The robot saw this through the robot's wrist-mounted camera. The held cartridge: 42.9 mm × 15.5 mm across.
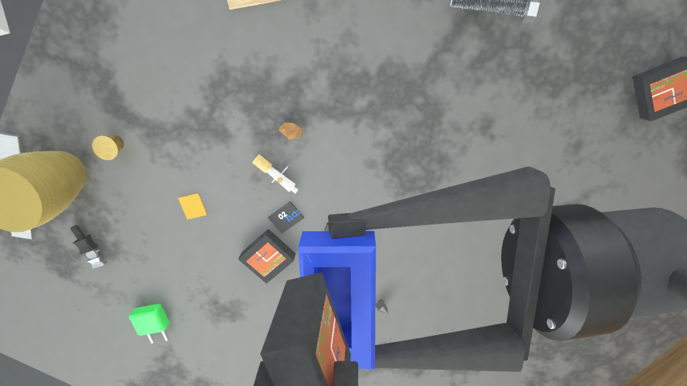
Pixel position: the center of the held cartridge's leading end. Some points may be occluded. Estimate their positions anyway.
(319, 317)
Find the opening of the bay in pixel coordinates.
(333, 309)
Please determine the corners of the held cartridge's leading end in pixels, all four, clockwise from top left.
(288, 280), (320, 272), (349, 352), (318, 358)
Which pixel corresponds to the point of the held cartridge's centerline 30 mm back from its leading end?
(310, 368)
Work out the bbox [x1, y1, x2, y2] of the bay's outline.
[313, 267, 351, 348]
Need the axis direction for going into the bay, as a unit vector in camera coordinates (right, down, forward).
[0.02, -0.33, 0.94]
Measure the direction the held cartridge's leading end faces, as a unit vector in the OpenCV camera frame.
[0.06, -0.33, 0.94]
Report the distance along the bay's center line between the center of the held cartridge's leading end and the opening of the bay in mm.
9.7 mm
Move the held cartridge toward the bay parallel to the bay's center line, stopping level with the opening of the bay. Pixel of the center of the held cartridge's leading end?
(321, 304)
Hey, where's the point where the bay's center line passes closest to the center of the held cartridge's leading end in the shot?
(332, 322)
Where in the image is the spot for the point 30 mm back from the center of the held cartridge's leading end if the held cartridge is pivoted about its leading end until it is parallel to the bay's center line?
(313, 368)
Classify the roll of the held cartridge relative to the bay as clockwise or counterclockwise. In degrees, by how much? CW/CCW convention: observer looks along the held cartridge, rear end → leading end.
counterclockwise, 16°
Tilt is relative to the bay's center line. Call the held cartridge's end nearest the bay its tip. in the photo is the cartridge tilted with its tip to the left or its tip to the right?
right
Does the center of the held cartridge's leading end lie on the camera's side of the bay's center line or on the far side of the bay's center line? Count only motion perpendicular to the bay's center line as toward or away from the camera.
camera's side
